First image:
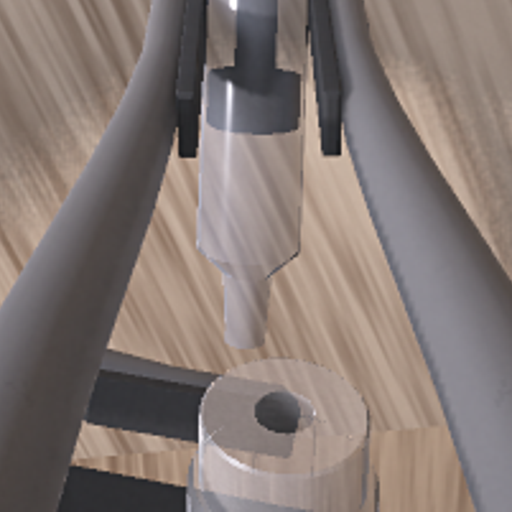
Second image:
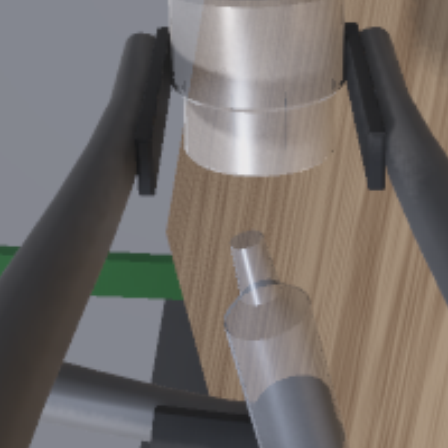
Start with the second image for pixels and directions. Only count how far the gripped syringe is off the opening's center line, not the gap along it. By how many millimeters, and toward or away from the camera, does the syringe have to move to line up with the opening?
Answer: 5.1 mm away from the camera.
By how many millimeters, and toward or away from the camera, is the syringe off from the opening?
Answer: 5.1 mm toward the camera.
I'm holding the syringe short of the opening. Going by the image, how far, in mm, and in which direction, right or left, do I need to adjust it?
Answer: 2.3 mm, right
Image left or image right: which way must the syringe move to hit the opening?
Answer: Image right
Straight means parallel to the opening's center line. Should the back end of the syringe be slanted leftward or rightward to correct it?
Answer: It should be slanted leftward.
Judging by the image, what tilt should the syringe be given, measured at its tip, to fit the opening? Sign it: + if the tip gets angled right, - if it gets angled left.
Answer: 13.0°
